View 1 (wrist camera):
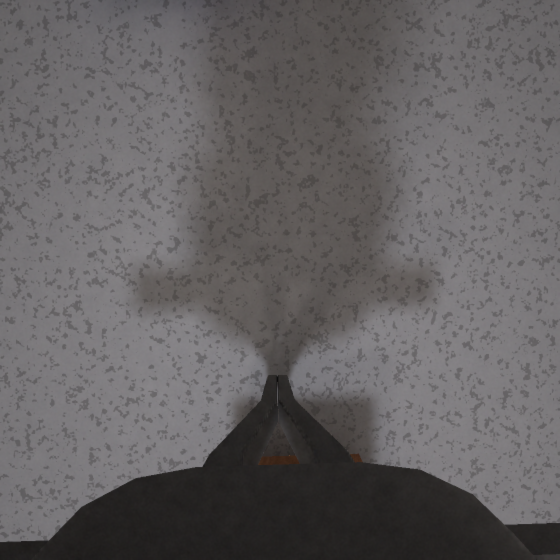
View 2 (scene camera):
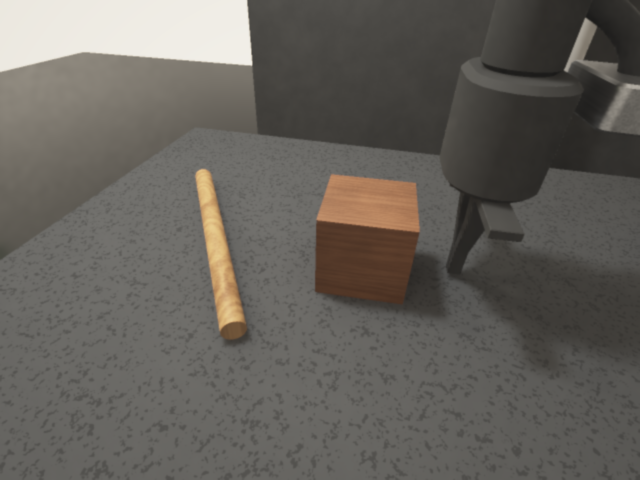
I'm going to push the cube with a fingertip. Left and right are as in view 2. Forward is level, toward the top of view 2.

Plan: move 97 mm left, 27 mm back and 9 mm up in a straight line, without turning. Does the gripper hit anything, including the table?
Yes
